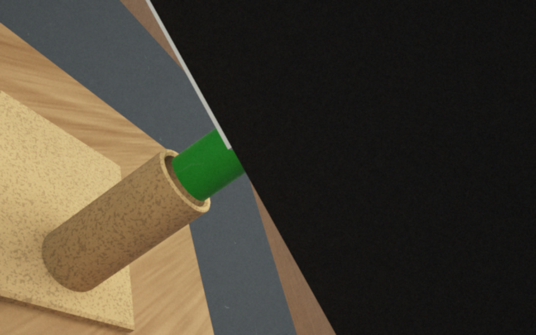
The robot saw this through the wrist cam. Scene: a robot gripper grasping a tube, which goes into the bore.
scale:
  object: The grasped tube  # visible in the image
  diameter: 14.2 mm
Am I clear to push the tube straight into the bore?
No. Move the tube 1 mm further from the camera. Then push it straight in.

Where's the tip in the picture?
(189, 178)

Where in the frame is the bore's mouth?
(187, 179)

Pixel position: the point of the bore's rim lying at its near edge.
(177, 186)

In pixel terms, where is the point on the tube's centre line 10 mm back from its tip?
(219, 158)

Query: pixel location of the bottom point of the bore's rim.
(205, 204)

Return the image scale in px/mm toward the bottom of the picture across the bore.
3.7

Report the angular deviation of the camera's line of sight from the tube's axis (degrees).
70

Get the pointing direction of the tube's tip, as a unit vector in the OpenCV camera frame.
[-0.82, 0.55, 0.17]

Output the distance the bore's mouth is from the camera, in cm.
11.1 cm

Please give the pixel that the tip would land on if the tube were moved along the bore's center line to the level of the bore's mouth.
(186, 181)

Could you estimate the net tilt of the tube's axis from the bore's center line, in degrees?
0
